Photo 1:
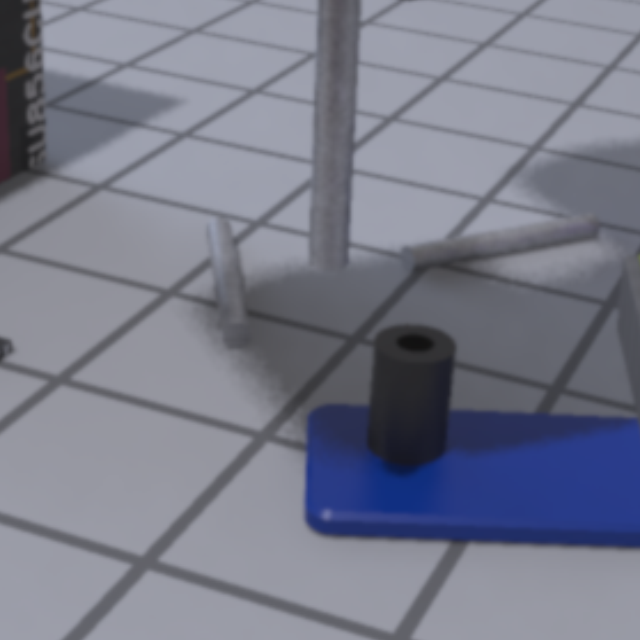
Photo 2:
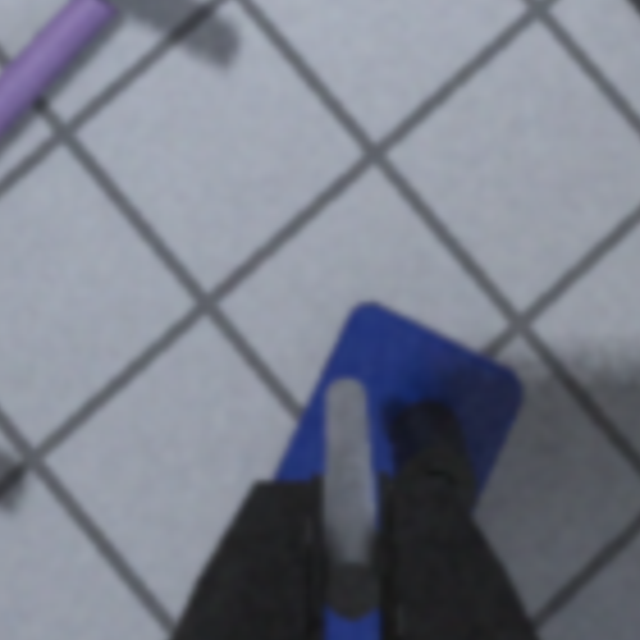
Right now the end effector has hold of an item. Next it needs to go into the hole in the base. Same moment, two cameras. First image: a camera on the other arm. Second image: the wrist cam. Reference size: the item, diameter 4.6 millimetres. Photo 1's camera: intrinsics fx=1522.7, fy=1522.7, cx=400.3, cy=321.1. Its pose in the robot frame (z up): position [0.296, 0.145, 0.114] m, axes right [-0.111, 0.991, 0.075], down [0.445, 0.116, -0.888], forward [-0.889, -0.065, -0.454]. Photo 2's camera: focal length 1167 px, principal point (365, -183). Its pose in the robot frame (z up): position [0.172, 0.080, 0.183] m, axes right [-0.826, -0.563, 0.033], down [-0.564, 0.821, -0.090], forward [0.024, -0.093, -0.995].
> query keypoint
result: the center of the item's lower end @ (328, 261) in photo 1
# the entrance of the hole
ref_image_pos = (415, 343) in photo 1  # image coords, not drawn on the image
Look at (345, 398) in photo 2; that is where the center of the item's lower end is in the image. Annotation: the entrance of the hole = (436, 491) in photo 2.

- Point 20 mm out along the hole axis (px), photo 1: (427, 204)
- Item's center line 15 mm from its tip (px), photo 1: (333, 138)
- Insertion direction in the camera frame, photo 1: [-0.07, 0.89, 0.45]
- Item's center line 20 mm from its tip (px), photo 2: (348, 476)
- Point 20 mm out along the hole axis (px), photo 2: (452, 574)
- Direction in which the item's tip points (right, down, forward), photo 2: [-0.03, 0.11, 0.99]
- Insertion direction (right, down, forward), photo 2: [-0.03, 0.09, 1.00]
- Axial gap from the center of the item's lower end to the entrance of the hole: 2.1 cm
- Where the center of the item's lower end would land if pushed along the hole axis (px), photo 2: (343, 337)
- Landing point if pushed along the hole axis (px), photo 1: (319, 415)
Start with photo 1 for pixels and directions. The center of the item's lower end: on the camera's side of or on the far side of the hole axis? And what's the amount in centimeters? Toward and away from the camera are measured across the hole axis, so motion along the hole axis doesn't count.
2.1 cm to the camera's side
